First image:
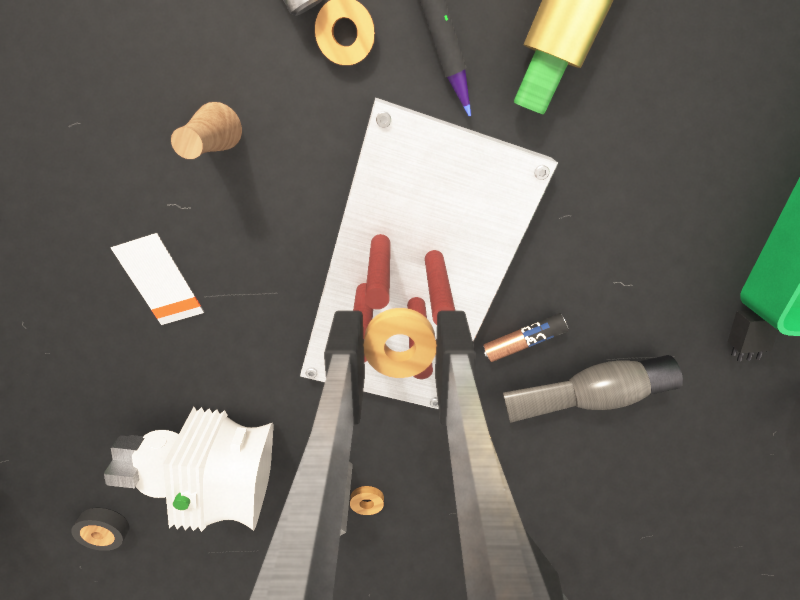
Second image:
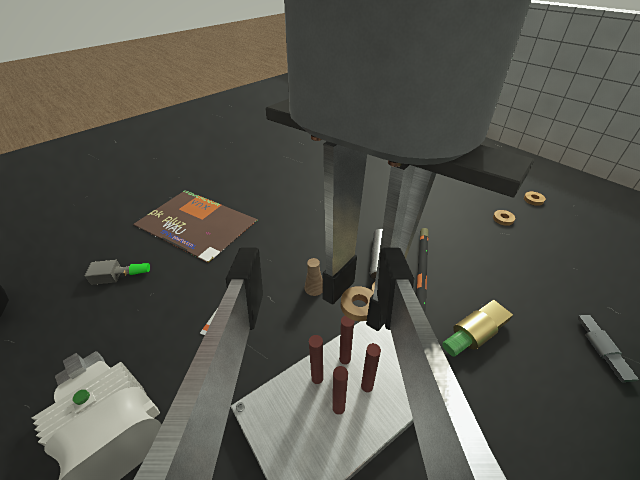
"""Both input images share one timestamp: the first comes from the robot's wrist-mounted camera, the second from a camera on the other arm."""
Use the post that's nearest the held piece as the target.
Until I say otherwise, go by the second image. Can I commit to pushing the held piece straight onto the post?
Not yet. Tilt the held piece's rear end 3 degrees to the near side, pivoting on its leading end. Move the held piece 0.0065 m left and 0.0050 m to the far side. Then slide it straight on.
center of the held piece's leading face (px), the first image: (399, 338)
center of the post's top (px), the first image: (377, 298)
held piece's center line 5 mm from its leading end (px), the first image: (399, 347)
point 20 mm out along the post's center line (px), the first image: (375, 328)
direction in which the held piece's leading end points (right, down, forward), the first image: [0.00, -0.45, 0.89]
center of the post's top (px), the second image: (347, 320)
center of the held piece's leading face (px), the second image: (359, 306)
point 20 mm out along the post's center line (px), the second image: (348, 302)
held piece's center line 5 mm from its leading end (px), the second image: (359, 301)
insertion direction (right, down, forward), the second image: [0.02, 0.73, 0.68]
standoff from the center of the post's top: 0.0241 m
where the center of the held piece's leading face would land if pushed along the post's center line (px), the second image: (356, 328)
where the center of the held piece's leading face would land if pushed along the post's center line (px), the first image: (399, 301)
